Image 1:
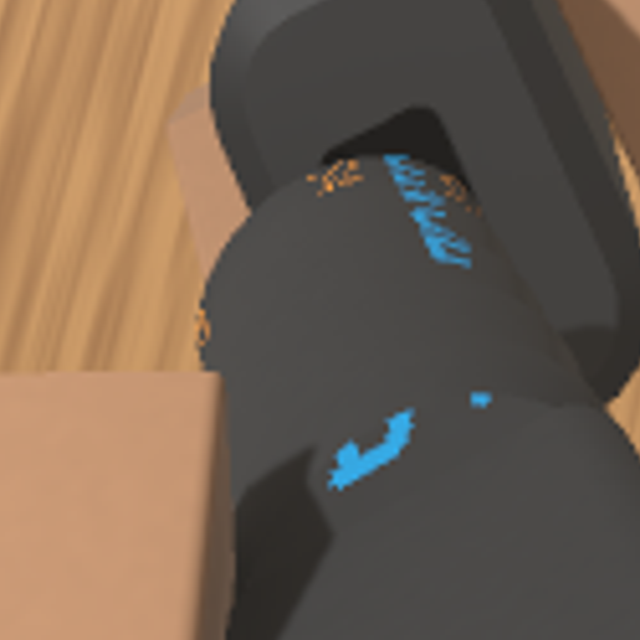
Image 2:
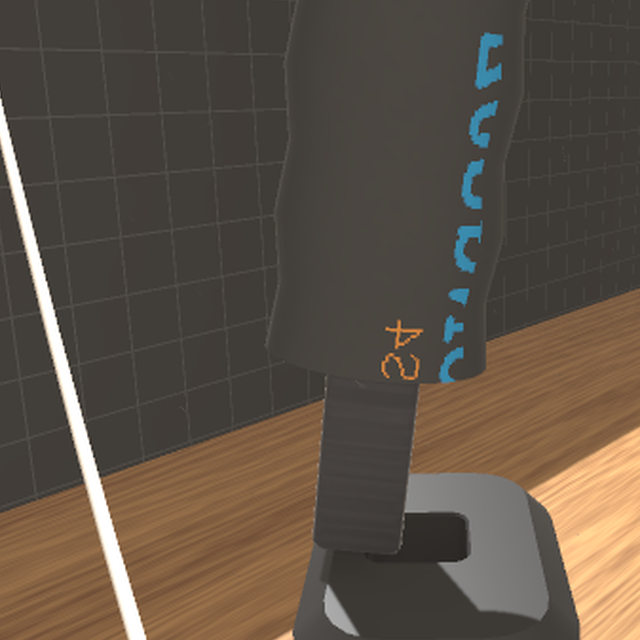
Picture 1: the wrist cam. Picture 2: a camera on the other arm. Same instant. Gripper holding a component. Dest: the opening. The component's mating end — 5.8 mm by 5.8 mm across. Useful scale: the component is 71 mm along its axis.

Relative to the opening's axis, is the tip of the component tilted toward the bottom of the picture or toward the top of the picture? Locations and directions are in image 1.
down
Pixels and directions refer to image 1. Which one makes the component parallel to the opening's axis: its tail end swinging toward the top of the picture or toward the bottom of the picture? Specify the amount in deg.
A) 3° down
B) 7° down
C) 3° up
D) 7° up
A
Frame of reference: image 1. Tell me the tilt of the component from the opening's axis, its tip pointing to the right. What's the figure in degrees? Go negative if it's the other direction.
-6
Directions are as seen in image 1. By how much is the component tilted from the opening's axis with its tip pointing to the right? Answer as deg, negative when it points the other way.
-6
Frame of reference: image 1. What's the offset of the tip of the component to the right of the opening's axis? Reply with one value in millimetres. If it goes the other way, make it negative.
-4
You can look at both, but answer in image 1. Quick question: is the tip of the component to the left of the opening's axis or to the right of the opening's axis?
left
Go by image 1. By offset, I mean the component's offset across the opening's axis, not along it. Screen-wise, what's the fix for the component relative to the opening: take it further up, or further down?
Take it further up on the screen.
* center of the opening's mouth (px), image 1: (400, 195)
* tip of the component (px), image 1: (328, 237)
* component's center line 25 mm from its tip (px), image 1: (371, 369)
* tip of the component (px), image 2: (358, 531)
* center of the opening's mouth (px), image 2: (418, 536)
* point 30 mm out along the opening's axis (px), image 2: (409, 73)
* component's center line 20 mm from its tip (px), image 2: (388, 238)
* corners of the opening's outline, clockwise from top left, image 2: (372, 514), (465, 512), (469, 560), (366, 562)
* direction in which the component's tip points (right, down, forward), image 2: [-0.12, 0.95, 0.28]
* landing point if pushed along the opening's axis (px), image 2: (358, 537)
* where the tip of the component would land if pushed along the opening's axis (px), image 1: (328, 234)
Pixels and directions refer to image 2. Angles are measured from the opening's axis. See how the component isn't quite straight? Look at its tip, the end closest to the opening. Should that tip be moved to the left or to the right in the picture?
Right
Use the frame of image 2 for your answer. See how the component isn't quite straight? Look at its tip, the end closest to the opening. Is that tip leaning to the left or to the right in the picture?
Left
